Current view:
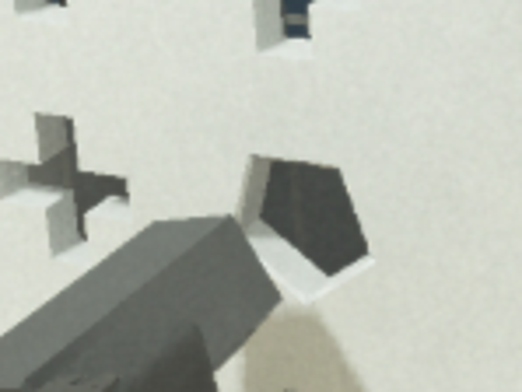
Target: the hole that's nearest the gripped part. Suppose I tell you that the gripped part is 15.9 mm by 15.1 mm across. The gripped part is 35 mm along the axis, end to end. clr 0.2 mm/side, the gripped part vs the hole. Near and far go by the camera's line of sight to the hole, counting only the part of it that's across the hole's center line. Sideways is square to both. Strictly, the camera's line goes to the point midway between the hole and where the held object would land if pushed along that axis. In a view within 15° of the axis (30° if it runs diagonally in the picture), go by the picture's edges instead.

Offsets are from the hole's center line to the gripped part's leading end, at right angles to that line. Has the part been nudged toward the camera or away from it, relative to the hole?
Away from it

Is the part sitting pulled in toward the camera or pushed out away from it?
Pushed out away from the camera, 5.0 mm.

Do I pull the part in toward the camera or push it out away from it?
Pull it in toward the camera, 5.0 mm.

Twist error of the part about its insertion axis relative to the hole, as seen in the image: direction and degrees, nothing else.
counterclockwise 13°

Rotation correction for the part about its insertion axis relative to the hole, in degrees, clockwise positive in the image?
+13

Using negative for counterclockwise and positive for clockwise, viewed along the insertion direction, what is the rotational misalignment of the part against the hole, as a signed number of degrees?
-13°
